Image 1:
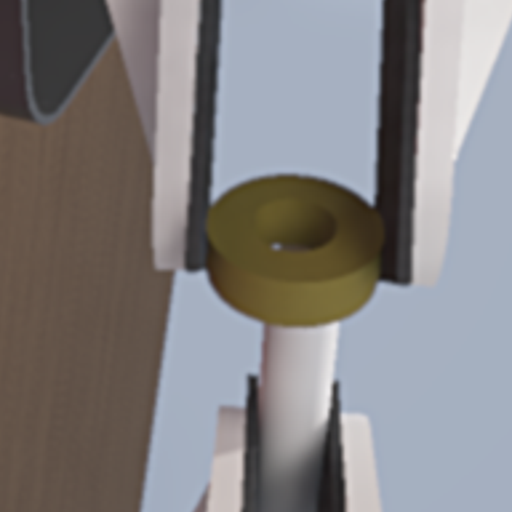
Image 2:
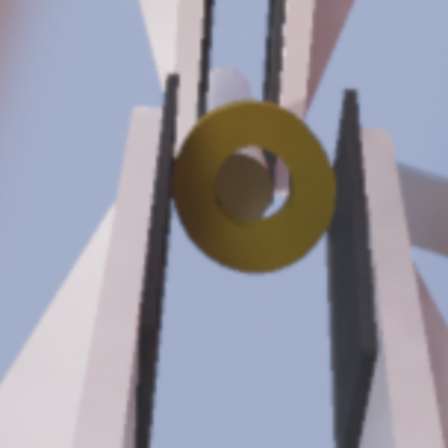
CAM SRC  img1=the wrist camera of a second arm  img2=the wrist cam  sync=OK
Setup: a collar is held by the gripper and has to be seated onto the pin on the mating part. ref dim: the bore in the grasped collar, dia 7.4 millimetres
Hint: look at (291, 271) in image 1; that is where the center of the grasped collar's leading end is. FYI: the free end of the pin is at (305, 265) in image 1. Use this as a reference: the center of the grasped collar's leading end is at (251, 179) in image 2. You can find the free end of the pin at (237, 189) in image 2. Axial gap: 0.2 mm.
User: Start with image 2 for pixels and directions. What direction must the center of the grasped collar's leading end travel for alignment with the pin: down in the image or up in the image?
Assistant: down
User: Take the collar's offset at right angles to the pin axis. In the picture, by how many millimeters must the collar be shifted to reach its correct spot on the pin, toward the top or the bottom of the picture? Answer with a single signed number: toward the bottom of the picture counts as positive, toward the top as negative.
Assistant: +1 mm
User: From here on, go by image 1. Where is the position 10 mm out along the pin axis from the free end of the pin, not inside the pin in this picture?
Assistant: (313, 175)
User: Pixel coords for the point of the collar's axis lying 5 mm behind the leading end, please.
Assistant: (294, 227)
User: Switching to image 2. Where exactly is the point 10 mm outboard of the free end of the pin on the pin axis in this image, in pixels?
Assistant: (240, 207)
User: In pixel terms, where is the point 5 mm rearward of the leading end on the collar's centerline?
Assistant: (253, 187)
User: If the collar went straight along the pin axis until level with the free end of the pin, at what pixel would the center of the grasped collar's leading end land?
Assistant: (251, 179)
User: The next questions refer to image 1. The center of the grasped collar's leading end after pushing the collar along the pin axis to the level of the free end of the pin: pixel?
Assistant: (291, 272)
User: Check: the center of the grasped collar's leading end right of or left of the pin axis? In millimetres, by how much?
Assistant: 1 mm left
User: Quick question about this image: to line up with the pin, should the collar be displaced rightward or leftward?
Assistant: It should be displaced rightward.
